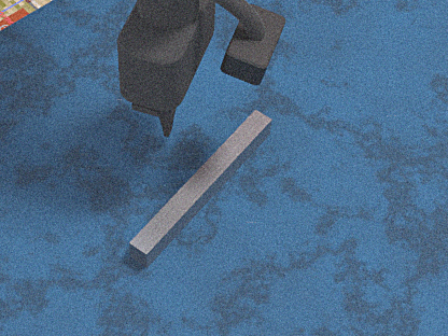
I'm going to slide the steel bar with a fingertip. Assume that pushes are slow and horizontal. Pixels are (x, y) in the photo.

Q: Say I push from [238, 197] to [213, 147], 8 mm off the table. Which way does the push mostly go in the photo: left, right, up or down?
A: up

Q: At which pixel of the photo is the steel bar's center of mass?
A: [203, 185]

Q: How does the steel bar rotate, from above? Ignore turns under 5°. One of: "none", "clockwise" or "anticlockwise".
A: anticlockwise
